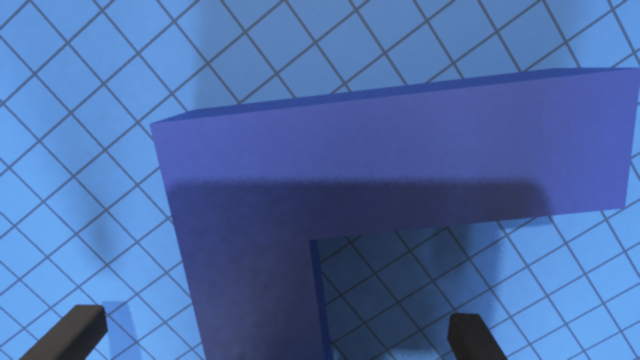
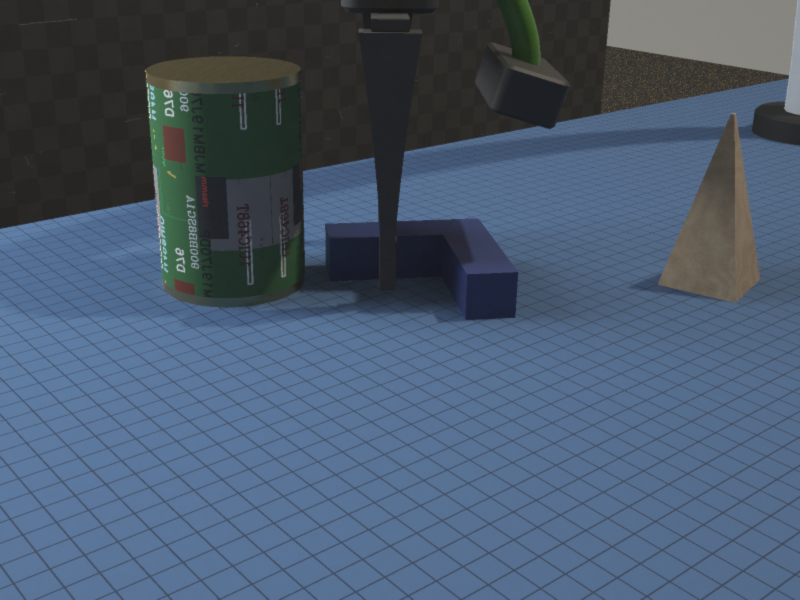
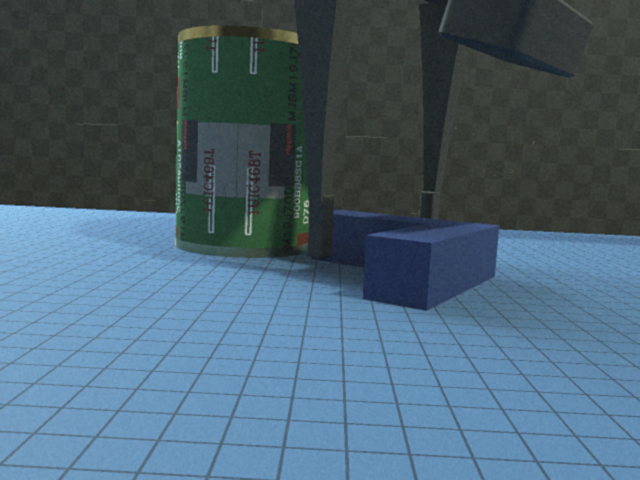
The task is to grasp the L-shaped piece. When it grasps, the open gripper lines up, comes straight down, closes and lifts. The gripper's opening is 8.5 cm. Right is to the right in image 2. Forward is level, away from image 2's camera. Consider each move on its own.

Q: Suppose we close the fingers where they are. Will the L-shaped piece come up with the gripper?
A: Yes

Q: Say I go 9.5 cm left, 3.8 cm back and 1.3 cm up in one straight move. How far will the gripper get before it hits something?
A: About 6.7 cm

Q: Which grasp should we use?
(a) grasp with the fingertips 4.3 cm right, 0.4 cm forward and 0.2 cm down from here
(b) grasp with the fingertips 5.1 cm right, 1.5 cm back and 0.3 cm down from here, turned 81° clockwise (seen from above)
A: (b)

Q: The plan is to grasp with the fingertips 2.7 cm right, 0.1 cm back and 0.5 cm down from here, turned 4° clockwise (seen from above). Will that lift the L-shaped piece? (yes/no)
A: yes

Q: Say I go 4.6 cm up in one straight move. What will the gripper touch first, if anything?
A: Nothing

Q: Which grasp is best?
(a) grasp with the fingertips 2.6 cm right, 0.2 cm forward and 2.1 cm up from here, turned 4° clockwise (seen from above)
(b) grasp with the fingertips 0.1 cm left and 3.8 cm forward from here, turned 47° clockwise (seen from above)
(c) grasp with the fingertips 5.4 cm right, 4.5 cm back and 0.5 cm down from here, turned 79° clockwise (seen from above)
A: (c)

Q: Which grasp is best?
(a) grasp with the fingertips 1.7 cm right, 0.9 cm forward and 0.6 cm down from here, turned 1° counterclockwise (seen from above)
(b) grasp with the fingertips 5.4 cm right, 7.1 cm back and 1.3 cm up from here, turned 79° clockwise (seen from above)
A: (a)

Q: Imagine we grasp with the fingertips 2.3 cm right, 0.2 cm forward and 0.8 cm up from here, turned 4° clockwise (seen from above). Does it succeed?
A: Yes.

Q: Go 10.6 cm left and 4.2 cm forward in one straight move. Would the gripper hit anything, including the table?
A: Yes
